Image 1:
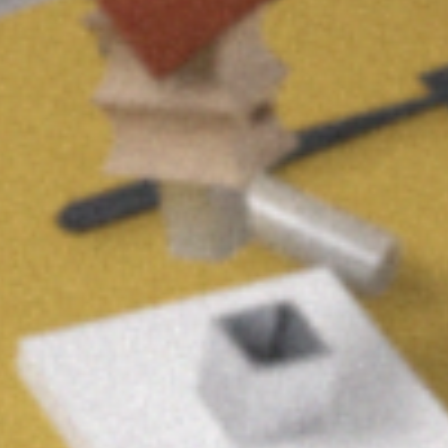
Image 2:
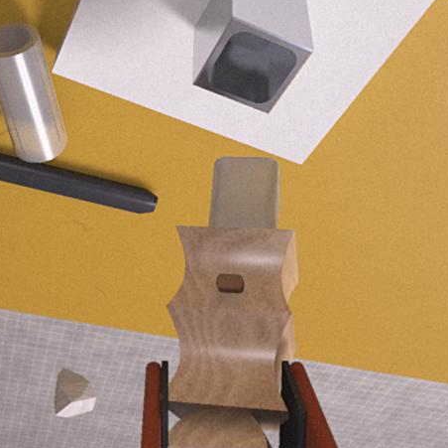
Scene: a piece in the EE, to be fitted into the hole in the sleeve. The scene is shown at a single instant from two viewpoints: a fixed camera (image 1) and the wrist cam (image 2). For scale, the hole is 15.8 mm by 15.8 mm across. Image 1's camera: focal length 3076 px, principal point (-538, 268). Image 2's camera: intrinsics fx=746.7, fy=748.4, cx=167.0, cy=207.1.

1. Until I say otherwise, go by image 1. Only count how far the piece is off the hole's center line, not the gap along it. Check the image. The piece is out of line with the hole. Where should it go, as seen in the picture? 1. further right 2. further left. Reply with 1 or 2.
1
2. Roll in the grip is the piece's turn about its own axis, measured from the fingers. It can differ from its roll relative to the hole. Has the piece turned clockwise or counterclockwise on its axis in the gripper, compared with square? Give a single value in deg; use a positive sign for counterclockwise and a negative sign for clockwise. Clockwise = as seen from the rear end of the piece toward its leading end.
10
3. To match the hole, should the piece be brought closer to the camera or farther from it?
Closer
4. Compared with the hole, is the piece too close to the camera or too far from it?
Too far
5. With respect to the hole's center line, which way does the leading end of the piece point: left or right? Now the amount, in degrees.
right, 16°
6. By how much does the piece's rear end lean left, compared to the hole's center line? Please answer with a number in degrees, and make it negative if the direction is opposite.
16
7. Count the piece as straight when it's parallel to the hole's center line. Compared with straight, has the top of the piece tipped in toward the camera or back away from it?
It has tipped 15 degrees back away from the camera.
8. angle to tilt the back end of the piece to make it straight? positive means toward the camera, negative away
+15°
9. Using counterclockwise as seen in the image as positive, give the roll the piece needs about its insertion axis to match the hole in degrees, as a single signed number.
-33
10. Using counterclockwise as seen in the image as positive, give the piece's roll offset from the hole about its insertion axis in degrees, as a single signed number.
33
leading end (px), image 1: (211, 246)
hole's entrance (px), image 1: (272, 335)
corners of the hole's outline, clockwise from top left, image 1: (219, 319), (288, 302), (326, 351), (256, 368)
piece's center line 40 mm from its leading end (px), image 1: (187, 65)
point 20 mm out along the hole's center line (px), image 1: (286, 261)
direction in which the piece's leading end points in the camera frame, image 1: [0.21, 0.91, 0.36]
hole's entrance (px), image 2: (251, 69)
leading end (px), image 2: (248, 170)
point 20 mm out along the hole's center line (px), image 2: (255, 130)
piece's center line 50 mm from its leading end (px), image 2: (231, 401)
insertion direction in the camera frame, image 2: [0.04, -0.73, 0.68]
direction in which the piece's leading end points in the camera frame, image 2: [0.11, -0.92, 0.37]
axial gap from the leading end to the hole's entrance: 13.0 mm
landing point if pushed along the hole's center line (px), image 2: (246, 131)
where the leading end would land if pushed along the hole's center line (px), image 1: (203, 294)
